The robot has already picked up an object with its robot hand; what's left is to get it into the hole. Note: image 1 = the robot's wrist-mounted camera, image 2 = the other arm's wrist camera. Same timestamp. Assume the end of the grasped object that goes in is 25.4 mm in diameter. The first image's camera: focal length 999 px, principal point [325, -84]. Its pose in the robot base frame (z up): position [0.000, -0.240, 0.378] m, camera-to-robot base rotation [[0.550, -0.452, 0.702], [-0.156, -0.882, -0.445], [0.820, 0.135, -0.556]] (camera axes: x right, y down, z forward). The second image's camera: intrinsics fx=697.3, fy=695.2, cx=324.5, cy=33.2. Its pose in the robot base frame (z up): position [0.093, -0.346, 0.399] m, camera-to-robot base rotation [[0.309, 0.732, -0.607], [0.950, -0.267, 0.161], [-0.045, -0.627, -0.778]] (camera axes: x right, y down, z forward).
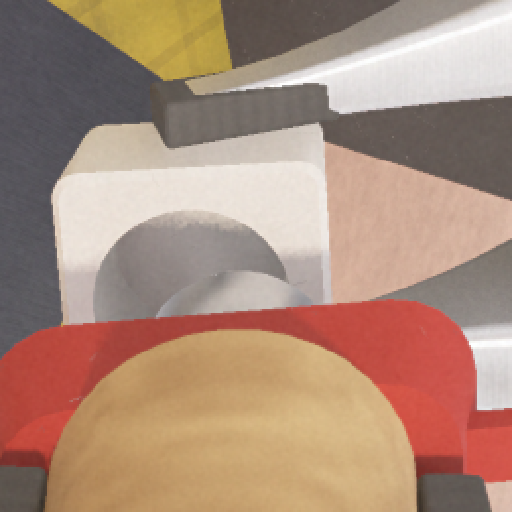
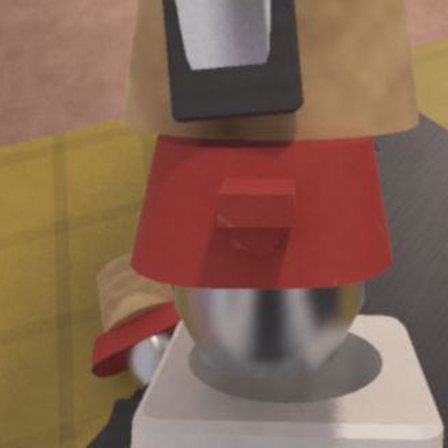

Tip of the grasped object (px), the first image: [239, 332]
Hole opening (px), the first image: [192, 303]
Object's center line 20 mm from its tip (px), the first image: [236, 431]
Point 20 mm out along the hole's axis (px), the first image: [174, 390]
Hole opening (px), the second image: [286, 356]
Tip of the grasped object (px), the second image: [269, 344]
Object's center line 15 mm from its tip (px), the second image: [270, 233]
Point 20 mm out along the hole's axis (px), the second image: [291, 217]
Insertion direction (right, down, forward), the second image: [-0.04, 1.00, -0.04]
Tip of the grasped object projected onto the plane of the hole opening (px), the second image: [268, 377]
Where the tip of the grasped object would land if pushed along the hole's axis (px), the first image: [241, 315]
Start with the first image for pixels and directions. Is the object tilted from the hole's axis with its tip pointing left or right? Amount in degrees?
2 degrees left
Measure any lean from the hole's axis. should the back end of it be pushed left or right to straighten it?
left
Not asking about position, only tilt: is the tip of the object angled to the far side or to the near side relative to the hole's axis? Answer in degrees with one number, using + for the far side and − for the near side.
-1
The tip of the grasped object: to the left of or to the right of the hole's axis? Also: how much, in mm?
7.2 mm right
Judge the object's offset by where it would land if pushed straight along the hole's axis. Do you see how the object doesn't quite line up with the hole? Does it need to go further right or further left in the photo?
It needs to go further left.
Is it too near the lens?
No
